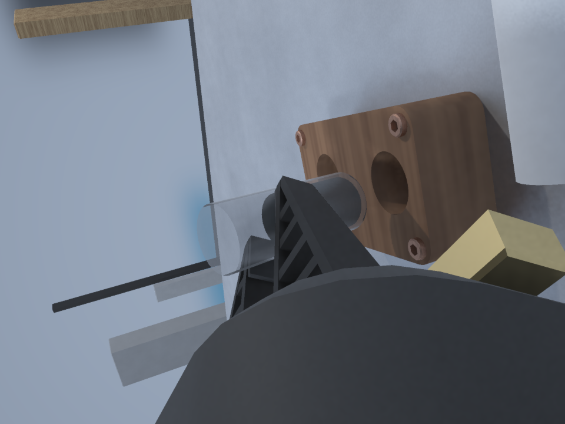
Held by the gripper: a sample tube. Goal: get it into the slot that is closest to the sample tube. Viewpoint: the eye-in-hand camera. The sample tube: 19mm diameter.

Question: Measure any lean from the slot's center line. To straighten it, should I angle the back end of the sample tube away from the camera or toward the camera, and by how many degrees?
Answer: Away from the camera, 21 degrees
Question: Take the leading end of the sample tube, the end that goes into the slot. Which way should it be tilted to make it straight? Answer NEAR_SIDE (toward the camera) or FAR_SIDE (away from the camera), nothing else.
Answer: NEAR_SIDE
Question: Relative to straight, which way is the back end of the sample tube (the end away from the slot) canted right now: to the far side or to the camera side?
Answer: Camera side
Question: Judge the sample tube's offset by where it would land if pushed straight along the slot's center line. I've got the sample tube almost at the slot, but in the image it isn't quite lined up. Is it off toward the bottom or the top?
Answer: bottom
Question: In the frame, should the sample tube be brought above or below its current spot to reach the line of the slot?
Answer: Above
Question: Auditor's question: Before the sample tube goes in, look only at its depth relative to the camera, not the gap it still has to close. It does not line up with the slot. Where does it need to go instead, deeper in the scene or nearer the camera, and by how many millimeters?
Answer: Nearer the camera, 8 mm
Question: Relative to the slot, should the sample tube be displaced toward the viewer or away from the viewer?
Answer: Toward the viewer
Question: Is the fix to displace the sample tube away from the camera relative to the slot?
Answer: No
